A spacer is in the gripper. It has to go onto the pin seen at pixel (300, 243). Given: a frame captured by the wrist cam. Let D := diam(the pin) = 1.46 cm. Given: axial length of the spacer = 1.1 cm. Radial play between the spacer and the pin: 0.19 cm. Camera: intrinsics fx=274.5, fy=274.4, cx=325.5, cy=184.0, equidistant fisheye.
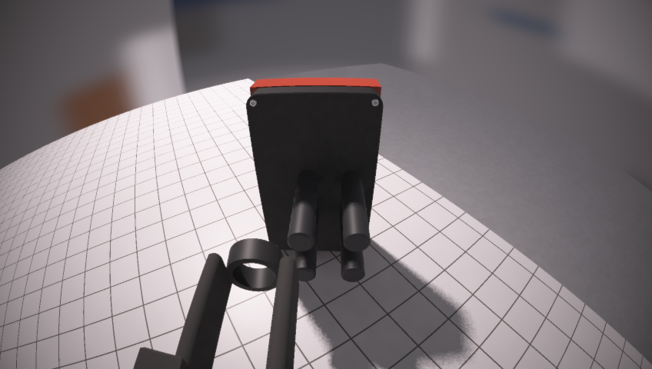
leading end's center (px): (256, 256)
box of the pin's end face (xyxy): [289, 235, 311, 251]
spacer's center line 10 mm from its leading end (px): (254, 274)
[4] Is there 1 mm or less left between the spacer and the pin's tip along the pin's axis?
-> no
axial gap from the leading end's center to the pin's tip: 22 mm
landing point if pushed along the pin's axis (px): (264, 222)
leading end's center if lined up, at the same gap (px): (296, 277)
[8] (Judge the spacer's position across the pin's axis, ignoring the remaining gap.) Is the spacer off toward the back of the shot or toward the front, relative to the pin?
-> Toward the front
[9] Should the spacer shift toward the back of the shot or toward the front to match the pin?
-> Toward the back
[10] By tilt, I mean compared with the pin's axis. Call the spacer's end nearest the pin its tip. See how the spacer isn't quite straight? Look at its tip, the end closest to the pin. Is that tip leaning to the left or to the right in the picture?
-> Left
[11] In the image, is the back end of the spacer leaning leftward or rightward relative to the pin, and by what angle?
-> Rightward, 6°
